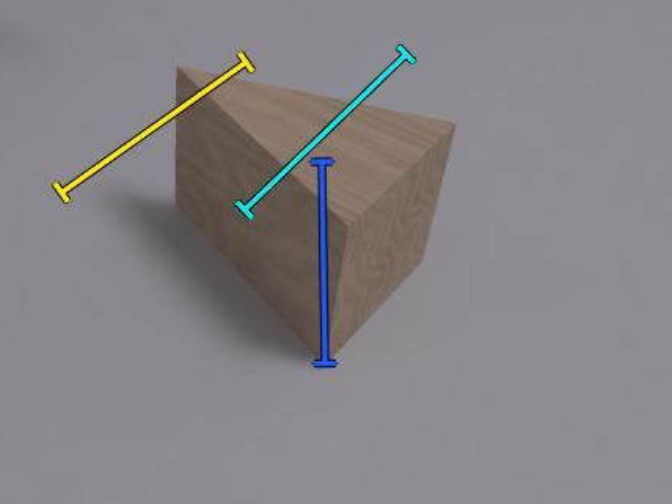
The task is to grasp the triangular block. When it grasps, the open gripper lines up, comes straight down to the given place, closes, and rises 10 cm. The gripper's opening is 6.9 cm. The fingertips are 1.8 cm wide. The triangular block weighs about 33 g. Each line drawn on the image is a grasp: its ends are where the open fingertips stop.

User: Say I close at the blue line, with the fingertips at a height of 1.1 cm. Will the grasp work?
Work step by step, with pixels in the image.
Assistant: Open fingertips: [324, 363] and [321, 161]
Way in: clear.
The fingers overlap it by 3.1 cm from their tips.
Width at the pads: 4.4 cm
Once gripped, the pads press on it about 5° from head-on.
Weight: about 33 g
Center of mass: [313, 207], 0.9 cm horizontally from the middle of where it's gripped
The pads can hold that.
Answer: Yes.
